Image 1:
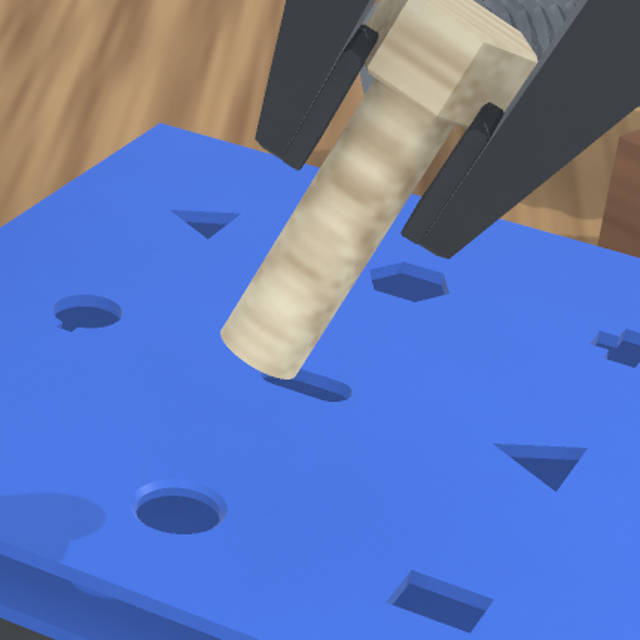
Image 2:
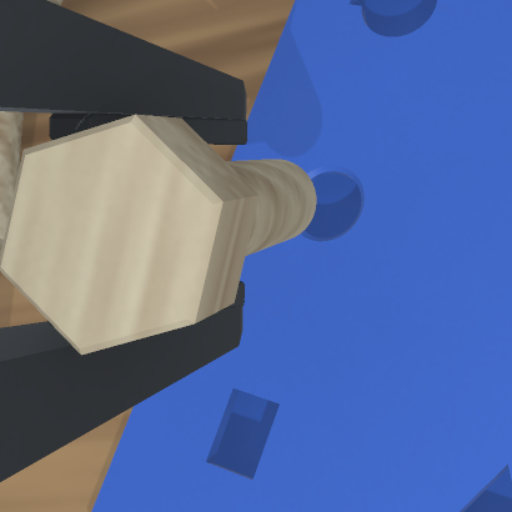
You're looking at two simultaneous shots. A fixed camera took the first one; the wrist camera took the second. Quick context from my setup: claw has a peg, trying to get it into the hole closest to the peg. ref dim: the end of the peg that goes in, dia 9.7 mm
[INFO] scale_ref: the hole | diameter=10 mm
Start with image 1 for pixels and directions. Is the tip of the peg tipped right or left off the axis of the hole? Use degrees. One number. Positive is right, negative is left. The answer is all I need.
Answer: -24.3

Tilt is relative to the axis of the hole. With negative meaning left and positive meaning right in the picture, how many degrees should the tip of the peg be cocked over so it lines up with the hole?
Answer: 24.3°

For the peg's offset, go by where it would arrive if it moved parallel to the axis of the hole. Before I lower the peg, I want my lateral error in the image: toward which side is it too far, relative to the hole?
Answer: The right.

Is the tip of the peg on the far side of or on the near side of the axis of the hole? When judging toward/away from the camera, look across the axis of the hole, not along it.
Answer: far side

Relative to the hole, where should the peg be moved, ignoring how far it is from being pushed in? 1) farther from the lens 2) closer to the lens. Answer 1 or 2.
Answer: 2

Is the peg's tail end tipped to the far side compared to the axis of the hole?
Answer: yes

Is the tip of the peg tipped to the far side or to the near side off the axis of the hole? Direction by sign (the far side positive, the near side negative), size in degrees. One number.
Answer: -6.6
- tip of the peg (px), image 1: (258, 352)
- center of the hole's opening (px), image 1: (178, 506)
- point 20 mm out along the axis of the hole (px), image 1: (191, 356)
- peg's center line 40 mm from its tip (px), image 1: (451, 43)
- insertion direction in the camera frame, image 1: [-0.07, 0.85, 0.52]
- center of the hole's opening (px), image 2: (326, 202)
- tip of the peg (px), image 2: (276, 200)
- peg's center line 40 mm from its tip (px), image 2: (128, 231)
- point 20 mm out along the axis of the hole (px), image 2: (264, 148)
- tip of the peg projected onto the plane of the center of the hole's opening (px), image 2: (339, 250)
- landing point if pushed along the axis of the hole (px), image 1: (242, 505)
